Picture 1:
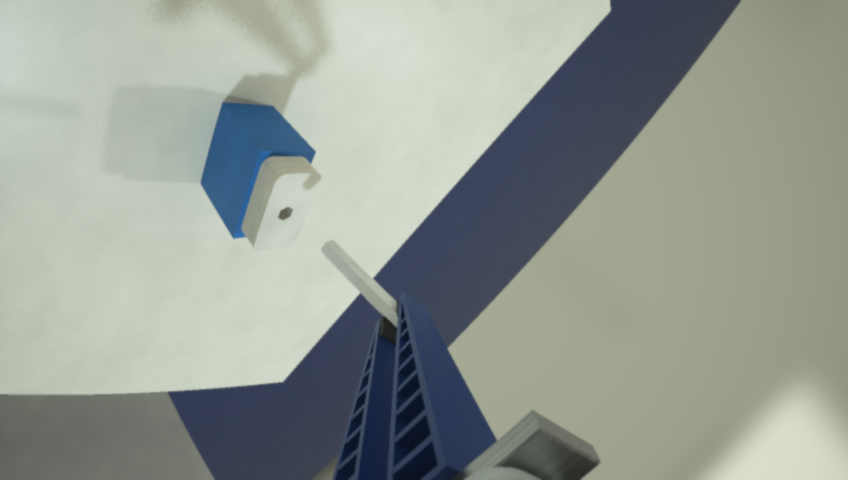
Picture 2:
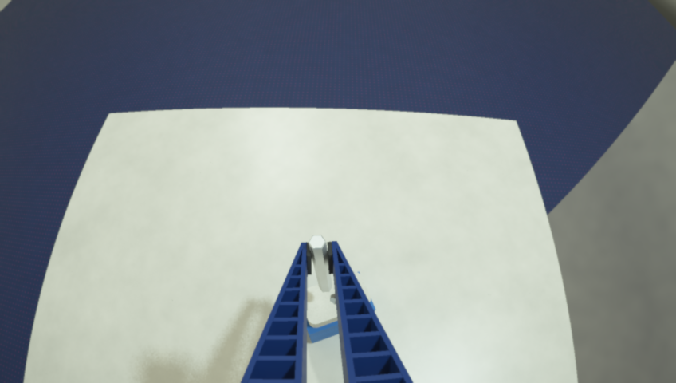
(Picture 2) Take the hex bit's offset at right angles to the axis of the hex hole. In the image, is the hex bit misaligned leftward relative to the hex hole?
Yes
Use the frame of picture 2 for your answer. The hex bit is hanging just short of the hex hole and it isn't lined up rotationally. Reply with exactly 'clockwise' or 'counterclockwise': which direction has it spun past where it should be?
clockwise
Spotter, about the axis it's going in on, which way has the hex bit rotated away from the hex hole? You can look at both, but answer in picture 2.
Clockwise
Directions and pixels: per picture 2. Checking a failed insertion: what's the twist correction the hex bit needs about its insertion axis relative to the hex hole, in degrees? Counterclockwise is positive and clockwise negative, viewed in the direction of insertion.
18°
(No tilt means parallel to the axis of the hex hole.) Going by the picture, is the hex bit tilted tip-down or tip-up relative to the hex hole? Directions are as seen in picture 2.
tip-down
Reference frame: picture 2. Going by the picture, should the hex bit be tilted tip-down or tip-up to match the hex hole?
tip-up
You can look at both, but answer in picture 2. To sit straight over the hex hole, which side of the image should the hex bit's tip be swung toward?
Left
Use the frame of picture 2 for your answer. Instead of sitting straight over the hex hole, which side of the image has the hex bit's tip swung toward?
Right
